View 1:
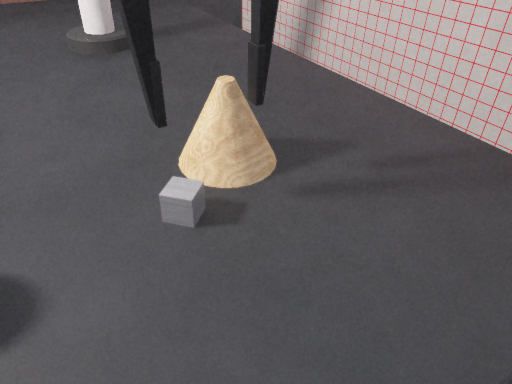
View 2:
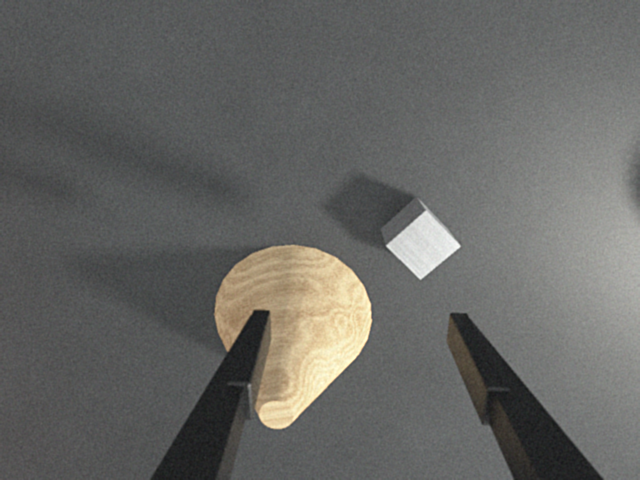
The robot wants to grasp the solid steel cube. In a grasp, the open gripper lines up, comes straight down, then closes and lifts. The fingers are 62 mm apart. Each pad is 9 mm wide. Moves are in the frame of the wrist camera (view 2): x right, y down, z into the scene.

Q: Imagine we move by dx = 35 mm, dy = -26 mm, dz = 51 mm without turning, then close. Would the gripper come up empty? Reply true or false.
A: true
